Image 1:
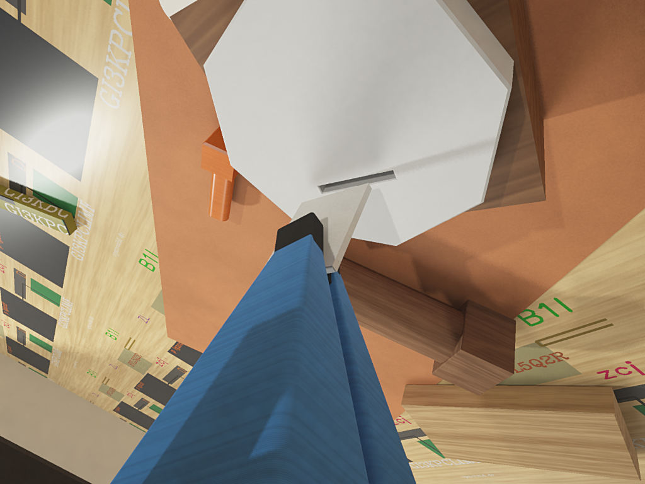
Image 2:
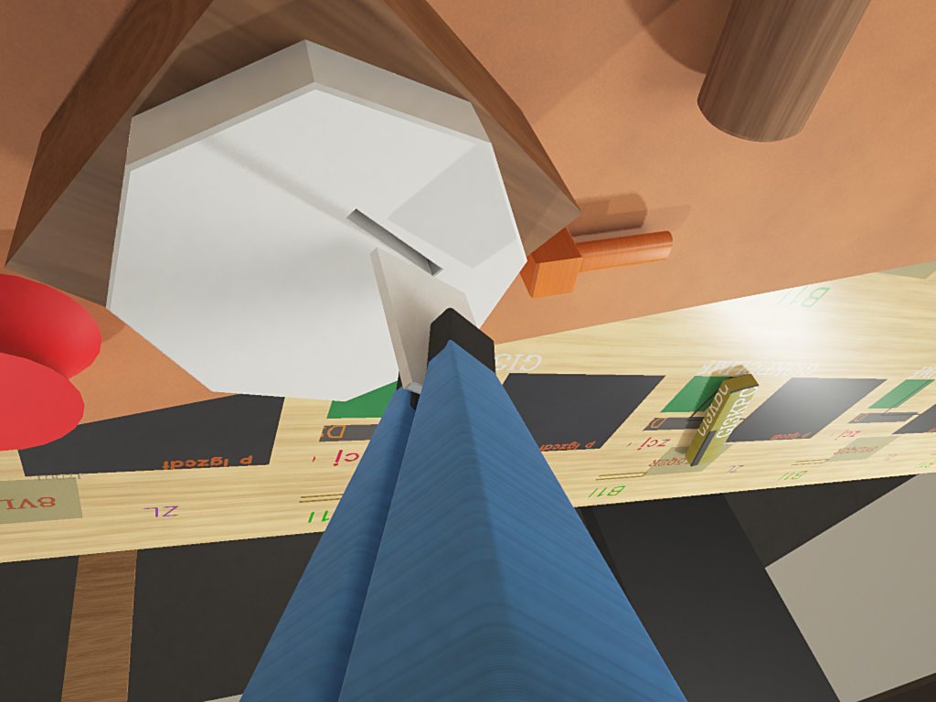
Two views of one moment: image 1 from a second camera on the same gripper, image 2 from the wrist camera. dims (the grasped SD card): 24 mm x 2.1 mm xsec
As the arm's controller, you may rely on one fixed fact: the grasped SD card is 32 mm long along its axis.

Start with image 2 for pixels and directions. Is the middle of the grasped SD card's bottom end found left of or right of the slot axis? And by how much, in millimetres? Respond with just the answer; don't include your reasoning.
2.7 mm right
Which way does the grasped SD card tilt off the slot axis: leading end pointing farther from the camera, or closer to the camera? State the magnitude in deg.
0.1 degrees closer
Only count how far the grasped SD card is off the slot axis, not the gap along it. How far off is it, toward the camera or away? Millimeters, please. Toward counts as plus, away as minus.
-4.5 mm
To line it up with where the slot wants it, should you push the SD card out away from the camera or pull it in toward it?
Pull in
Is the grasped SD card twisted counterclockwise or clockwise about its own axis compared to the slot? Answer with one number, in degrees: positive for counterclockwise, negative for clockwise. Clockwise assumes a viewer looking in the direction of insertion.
5.5
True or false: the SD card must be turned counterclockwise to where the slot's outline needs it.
False
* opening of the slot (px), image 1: [355, 182]
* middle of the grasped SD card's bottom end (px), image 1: [335, 195]
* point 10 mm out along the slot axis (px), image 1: [345, 203]
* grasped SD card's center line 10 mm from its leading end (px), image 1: [323, 217]
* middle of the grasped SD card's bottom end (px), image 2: [419, 274]
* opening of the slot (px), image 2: [397, 245]
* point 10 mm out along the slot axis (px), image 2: [407, 280]
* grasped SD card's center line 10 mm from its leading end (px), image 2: [431, 310]
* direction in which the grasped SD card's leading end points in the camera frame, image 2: [-0.26, -0.76, 0.60]
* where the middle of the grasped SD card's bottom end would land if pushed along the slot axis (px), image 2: [414, 257]
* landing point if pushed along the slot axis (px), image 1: [340, 185]
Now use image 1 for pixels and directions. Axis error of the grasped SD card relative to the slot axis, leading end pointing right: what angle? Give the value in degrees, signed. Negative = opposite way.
0.1
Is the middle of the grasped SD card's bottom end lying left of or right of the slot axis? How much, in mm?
3.7 mm left
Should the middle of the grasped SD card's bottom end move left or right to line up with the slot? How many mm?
3.7 mm right
